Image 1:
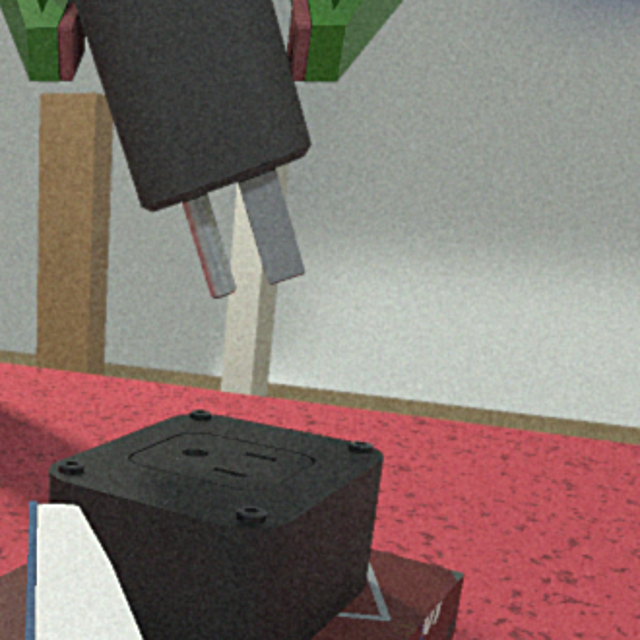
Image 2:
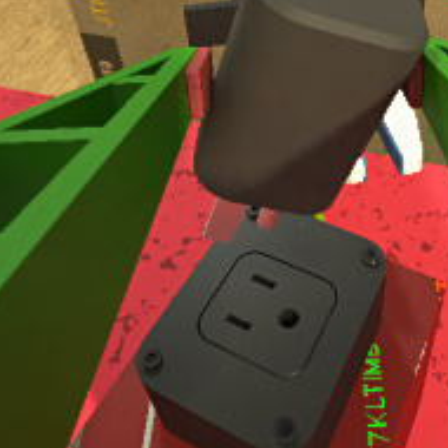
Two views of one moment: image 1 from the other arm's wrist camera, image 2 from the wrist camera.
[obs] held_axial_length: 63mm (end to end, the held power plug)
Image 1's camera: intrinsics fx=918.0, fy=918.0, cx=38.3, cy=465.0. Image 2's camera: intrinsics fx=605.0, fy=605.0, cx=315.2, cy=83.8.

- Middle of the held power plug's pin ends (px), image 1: [256, 284]
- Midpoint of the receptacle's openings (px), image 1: [221, 458]
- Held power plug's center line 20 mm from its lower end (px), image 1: [223, 175]
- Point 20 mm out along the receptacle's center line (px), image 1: [229, 358]
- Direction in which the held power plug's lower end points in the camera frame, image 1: [0.34, 0.91, 0.24]
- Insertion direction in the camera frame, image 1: [-0.01, 0.95, 0.32]
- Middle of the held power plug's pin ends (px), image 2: [241, 218]
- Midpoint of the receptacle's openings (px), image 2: [268, 309]
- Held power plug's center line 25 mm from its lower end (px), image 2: [274, 144]
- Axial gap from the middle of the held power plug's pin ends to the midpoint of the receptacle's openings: 34.4 mm
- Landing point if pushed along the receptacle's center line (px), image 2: [255, 298]
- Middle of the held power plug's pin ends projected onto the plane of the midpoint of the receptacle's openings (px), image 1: [240, 465]

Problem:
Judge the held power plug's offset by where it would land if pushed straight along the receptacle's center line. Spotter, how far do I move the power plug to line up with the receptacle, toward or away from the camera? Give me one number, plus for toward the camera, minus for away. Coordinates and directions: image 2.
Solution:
+3.7 mm

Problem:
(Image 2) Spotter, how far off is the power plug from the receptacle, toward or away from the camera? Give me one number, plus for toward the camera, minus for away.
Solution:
-3.7 mm

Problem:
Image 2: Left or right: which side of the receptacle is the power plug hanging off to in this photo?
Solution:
left

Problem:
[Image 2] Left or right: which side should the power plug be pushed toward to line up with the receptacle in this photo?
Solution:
right

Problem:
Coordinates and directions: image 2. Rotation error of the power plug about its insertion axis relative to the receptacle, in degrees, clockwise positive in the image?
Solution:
-28

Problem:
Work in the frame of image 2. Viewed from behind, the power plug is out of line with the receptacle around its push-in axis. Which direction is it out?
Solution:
Counterclockwise

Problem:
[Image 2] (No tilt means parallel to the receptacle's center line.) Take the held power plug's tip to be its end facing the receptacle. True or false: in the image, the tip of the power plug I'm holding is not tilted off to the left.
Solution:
False

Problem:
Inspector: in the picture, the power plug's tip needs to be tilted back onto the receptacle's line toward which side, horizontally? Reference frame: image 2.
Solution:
Right
